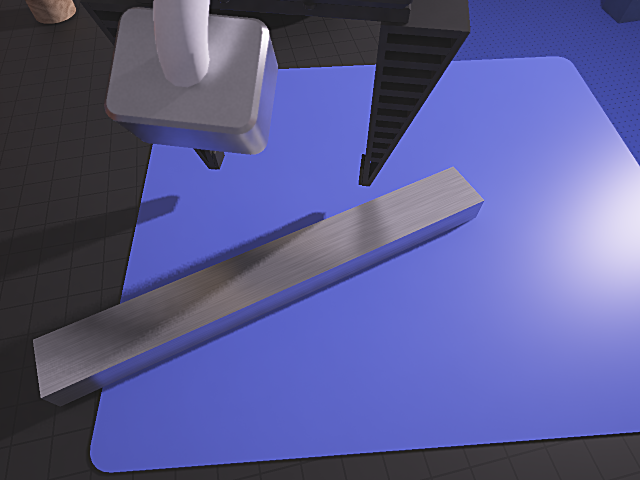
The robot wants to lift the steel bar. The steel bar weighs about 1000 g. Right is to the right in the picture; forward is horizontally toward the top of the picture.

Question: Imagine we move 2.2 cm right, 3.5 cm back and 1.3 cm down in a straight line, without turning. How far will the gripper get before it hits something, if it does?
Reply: About 1.5 cm
